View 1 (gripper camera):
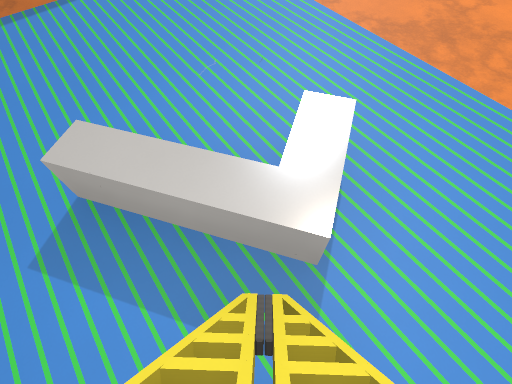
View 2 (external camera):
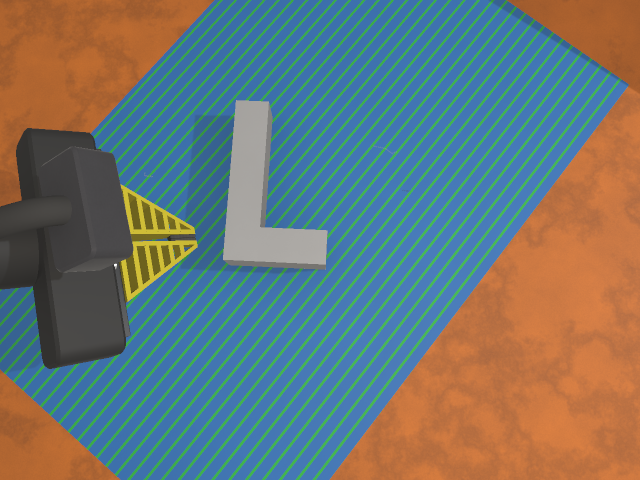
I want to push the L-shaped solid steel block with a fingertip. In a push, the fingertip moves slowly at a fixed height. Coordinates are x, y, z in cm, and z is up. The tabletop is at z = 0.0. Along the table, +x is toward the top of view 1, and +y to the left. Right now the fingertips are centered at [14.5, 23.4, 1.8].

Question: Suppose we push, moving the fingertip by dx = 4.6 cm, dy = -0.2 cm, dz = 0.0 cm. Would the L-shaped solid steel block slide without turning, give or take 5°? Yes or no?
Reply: No

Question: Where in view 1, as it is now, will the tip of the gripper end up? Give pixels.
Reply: [267, 180]

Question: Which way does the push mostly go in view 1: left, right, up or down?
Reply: up

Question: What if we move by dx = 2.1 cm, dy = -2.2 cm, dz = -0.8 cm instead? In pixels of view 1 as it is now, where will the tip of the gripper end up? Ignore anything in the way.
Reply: [322, 246]

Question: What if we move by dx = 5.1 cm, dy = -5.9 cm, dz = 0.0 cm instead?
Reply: [408, 167]
